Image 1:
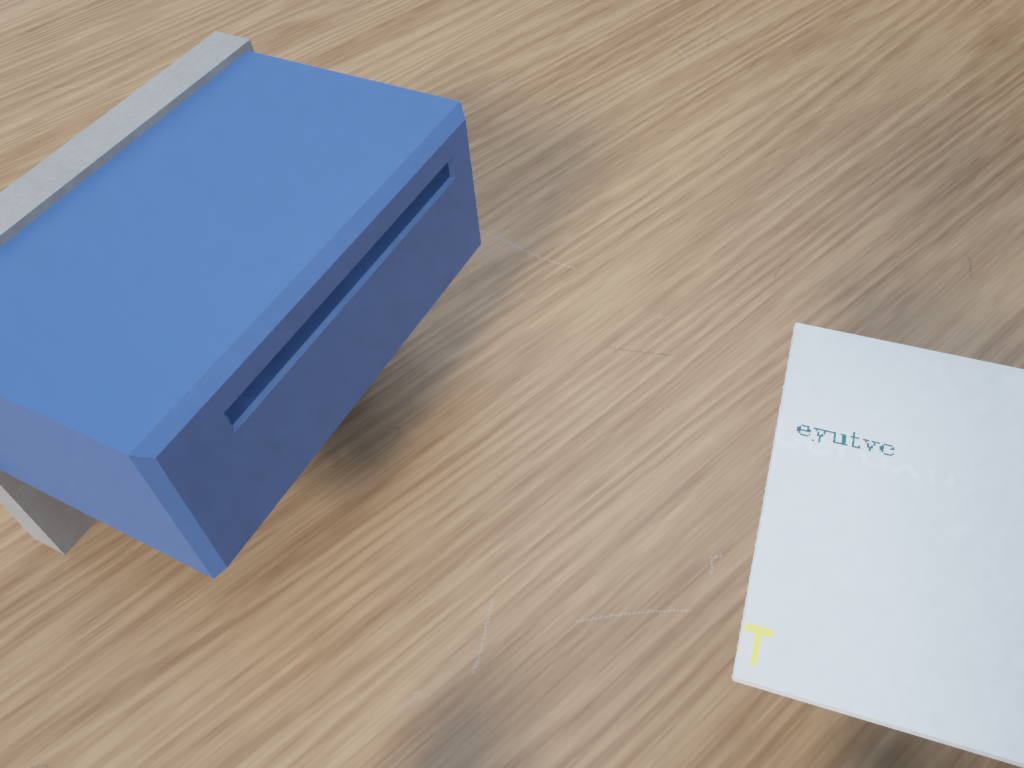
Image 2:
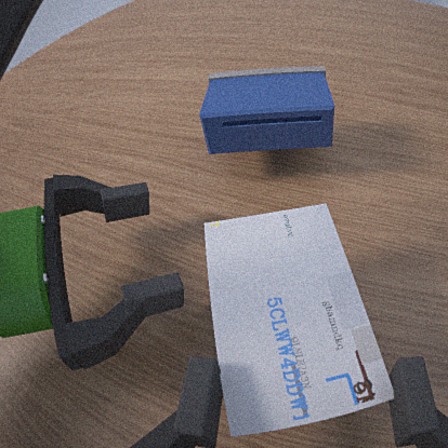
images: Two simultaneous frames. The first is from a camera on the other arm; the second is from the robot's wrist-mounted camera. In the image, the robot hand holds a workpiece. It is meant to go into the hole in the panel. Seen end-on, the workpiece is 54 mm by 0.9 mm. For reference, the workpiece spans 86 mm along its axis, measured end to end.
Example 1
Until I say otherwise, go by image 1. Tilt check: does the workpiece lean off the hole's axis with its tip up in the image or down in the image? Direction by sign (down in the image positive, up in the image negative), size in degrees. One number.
6

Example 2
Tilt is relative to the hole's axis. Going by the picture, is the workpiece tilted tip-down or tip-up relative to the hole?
tip-down
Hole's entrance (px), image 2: (272, 121)

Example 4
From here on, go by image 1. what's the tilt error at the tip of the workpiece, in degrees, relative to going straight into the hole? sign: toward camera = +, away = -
+7°
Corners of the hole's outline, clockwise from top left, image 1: (451, 161), (453, 177), (235, 427), (228, 412)
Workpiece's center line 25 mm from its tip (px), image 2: (277, 263)
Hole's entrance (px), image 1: (355, 280)
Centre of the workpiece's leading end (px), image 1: (767, 474)
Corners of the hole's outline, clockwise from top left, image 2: (222, 122), (321, 116), (321, 121), (223, 127)
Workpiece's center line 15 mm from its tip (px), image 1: (895, 505)
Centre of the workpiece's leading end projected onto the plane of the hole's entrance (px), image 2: (265, 129)
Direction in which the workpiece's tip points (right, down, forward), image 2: [-0.22, -0.72, 0.66]
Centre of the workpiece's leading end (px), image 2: (265, 213)
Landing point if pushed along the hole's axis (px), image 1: (348, 324)

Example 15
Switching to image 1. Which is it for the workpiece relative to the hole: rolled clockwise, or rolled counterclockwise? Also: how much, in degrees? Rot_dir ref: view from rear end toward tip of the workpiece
2° clockwise

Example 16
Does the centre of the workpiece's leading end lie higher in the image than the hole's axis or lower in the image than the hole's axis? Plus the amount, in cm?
0.64 cm lower

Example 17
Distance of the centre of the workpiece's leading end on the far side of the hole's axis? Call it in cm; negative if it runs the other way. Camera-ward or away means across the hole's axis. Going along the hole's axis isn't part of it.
0.20

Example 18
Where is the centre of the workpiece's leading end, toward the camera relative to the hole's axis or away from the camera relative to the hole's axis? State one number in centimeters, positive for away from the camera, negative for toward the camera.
0.20
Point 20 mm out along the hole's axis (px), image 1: (475, 320)

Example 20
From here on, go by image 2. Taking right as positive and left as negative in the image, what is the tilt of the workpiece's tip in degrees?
-9°

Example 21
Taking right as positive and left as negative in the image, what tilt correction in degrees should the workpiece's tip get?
9°
